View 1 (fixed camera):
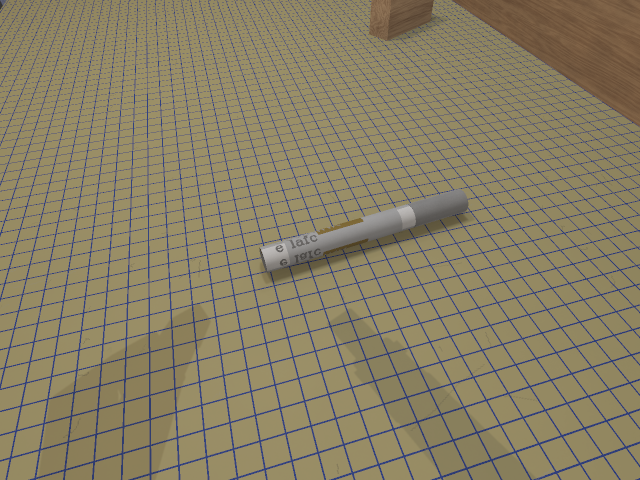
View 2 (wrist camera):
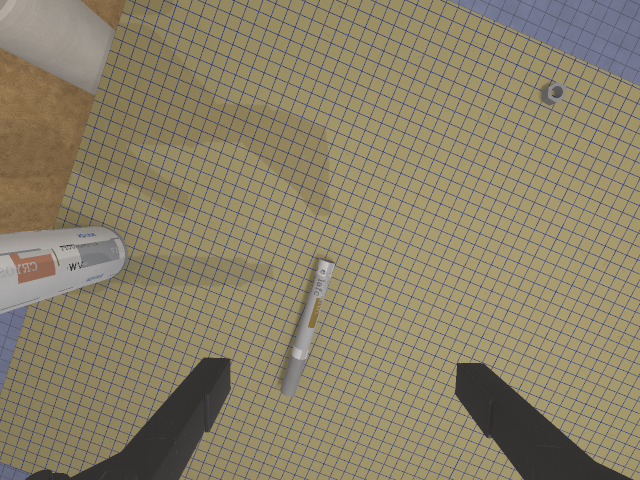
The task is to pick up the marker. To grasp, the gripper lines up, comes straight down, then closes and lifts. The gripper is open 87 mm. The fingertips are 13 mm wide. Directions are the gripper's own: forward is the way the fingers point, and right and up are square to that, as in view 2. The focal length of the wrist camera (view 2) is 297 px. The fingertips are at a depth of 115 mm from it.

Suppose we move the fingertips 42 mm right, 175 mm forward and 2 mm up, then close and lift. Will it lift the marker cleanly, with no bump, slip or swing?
No

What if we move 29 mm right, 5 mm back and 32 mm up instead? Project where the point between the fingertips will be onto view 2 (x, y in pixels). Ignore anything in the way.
(426, 300)

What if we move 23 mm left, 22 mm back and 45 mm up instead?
(275, 271)

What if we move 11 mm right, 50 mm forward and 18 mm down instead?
(356, 357)

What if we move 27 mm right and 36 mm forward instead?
(390, 337)

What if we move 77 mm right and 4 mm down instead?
(541, 390)

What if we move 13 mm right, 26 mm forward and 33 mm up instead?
(368, 278)

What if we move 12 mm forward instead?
(341, 359)

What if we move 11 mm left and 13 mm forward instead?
(315, 358)
